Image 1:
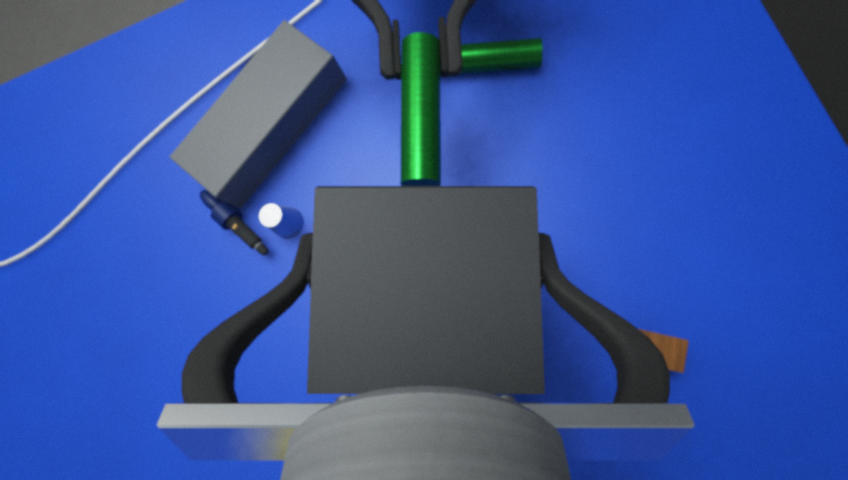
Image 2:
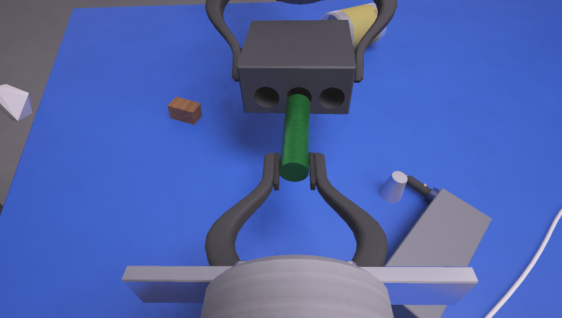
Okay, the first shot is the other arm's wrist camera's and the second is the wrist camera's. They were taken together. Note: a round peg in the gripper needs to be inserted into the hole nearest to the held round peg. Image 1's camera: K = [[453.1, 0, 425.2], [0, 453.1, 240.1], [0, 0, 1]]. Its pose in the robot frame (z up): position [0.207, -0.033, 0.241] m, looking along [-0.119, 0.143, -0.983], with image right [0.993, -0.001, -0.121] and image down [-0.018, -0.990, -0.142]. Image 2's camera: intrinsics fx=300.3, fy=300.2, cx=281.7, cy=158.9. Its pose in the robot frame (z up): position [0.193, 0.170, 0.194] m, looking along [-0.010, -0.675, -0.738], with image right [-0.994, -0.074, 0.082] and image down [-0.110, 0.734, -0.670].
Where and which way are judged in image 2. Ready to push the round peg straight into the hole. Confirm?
Yes. It's lined up and straight, so push it straight in.
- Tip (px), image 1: [420, 184]
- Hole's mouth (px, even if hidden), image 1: [419, 201]
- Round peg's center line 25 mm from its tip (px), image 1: [420, 121]
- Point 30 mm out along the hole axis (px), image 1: [419, 125]
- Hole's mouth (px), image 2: [298, 97]
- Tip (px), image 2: [298, 104]
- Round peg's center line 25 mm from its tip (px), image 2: [296, 130]
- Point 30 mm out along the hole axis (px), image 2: [297, 128]
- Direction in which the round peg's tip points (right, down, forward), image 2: [0.08, -0.74, 0.67]
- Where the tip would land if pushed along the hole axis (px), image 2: [298, 97]
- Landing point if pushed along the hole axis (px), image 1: [420, 201]
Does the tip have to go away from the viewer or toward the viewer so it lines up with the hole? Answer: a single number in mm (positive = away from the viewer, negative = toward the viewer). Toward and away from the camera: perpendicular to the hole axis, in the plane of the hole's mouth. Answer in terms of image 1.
0
